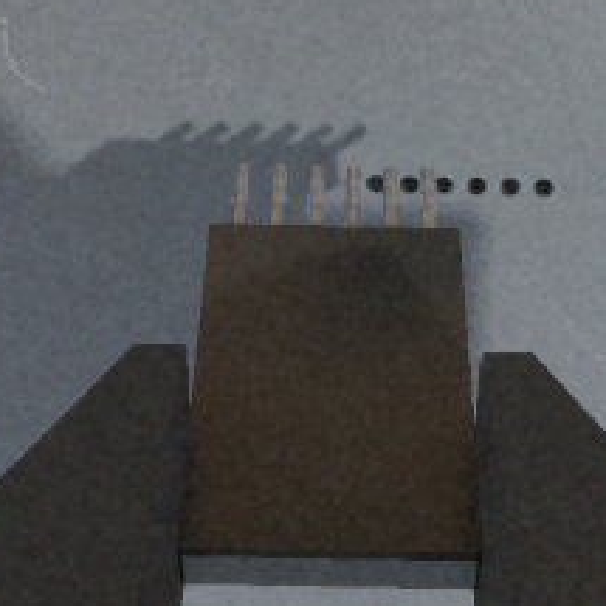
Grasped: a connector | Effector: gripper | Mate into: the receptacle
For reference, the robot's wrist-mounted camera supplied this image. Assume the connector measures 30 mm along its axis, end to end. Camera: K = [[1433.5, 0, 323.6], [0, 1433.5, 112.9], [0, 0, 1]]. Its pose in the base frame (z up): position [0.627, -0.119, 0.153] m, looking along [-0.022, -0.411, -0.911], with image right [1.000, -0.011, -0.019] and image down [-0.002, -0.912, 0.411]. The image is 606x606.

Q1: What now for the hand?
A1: Swing the connector's tail end 18° toward the camera, pivoting on its tip. Shift the connector 8.9 mm right and 6.2 mm away from the camera. Then push it straight in.
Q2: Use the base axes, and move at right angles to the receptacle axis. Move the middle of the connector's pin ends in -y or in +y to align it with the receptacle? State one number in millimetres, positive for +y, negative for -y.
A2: -5.6
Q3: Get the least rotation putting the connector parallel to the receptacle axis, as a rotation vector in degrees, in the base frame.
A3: [-19, 0, 0]
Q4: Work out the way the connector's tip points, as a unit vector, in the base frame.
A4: [0.00, 0.32, -0.95]
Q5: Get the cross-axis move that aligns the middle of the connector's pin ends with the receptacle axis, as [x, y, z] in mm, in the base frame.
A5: [9.3, -5.6, 0.0]
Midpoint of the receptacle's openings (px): (459, 186)
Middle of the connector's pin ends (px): (334, 170)
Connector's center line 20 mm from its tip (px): (331, 411)
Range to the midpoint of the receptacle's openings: 10.9 cm
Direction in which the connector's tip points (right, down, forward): [0.01, -0.68, 0.73]
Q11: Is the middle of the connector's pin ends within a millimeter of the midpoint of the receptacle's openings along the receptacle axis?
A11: No
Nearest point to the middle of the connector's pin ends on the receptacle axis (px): (467, 241)
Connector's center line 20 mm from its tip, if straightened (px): (330, 329)
